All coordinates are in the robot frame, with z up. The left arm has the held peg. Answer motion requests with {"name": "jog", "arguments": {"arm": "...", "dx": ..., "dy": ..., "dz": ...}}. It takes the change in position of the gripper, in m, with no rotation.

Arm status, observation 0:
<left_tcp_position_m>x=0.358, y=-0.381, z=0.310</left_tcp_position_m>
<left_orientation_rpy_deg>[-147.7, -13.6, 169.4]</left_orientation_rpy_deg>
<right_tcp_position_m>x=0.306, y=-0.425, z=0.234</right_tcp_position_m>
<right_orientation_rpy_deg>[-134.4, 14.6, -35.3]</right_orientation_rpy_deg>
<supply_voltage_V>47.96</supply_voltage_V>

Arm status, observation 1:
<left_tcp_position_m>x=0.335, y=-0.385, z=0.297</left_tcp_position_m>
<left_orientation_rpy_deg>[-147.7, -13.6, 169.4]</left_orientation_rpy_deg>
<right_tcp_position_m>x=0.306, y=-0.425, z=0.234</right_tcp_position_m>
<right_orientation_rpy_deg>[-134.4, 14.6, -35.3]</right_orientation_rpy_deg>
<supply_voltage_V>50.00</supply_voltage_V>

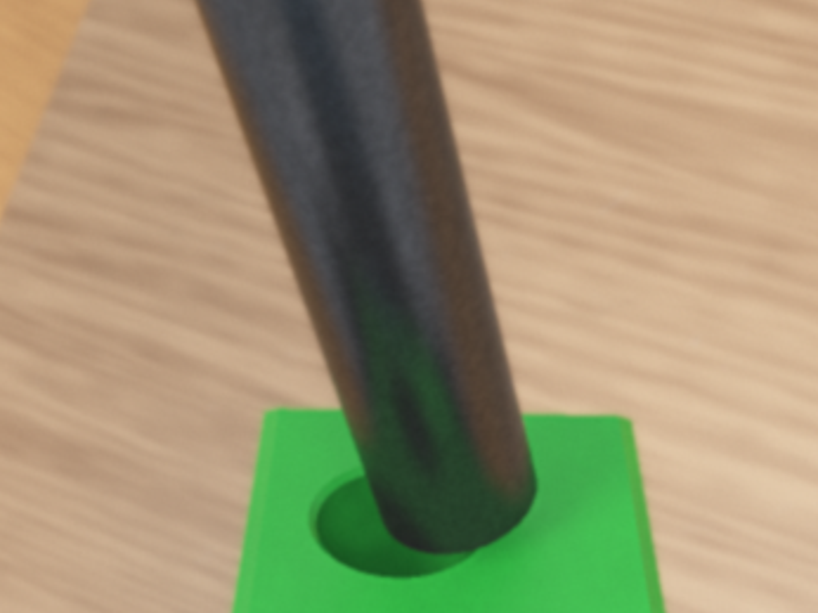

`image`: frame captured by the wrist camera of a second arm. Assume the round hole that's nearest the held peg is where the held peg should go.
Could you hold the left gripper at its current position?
{"name": "jog", "arguments": {"arm": "left", "dx": 0.000, "dy": 0.000, "dz": 0.000}}

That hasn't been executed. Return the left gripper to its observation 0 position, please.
{"name": "jog", "arguments": {"arm": "left", "dx": 0.023, "dy": 0.004, "dz": 0.013}}
